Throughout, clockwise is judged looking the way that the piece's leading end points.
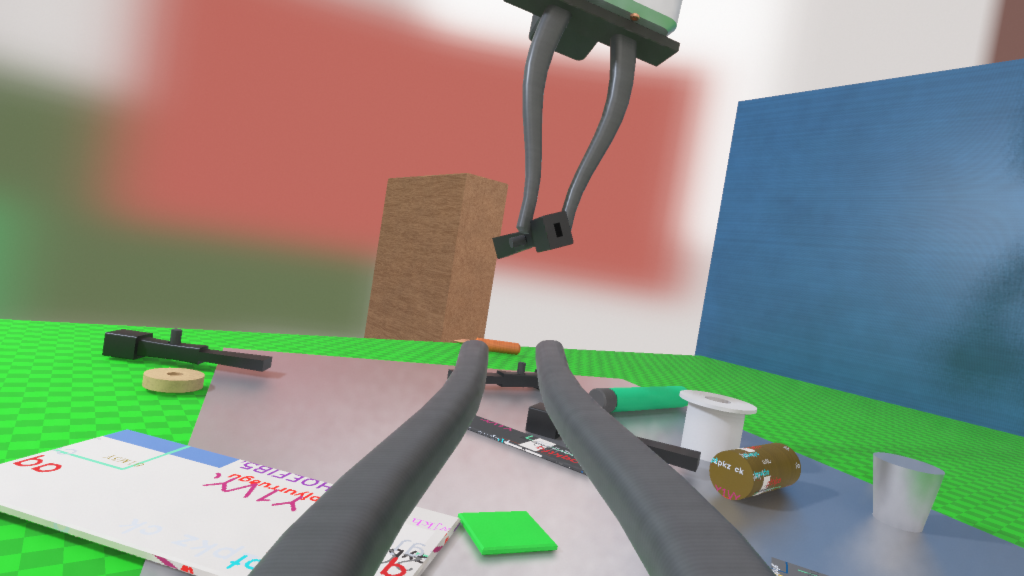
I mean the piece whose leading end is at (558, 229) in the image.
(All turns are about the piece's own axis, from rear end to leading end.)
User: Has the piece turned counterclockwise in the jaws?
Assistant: No
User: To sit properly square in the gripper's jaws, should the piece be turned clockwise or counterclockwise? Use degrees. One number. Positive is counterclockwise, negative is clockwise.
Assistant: 29.2
